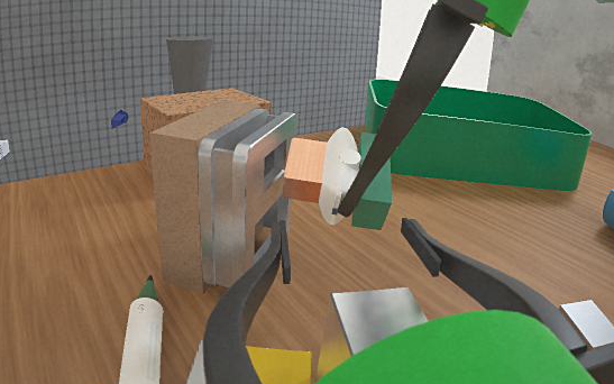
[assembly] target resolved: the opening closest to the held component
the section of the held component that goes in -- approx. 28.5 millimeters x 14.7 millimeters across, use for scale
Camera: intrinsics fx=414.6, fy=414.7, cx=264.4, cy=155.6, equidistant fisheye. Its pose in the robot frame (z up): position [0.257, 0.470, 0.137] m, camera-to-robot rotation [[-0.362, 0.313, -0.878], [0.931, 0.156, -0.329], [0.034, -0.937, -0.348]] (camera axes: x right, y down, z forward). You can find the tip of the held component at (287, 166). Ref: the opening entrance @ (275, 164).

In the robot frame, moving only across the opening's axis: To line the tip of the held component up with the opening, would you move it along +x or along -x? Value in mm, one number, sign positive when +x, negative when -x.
3.8
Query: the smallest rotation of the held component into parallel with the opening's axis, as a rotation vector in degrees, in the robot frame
[4, 0, -12]
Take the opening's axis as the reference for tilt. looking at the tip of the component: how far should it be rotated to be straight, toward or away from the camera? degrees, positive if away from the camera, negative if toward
+13°
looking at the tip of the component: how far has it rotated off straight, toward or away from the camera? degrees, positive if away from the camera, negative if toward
-13°
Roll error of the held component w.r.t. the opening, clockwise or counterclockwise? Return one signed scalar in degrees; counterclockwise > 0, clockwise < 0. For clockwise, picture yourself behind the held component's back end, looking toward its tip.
23
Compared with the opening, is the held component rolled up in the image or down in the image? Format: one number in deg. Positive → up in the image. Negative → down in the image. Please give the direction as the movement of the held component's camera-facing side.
-23
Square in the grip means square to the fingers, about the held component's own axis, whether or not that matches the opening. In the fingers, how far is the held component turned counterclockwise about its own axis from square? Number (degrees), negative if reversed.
23
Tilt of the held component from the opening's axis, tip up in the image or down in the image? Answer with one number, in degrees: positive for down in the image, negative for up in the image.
1
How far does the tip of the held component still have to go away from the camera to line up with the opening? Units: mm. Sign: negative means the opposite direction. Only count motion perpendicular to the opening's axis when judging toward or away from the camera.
-4.1
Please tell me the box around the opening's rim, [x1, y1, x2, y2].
[264, 140, 286, 191]
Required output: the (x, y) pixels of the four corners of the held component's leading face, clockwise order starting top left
(291, 138), (290, 158), (282, 196), (283, 176)
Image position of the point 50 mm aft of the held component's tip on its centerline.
(385, 181)
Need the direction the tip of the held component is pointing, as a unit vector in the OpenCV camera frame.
[-0.98, -0.15, 0.11]
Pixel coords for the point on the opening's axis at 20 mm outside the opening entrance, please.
(314, 171)
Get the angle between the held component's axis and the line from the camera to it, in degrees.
87°
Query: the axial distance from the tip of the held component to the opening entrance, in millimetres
4.8 mm
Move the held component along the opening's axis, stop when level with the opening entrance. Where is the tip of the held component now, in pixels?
(278, 165)
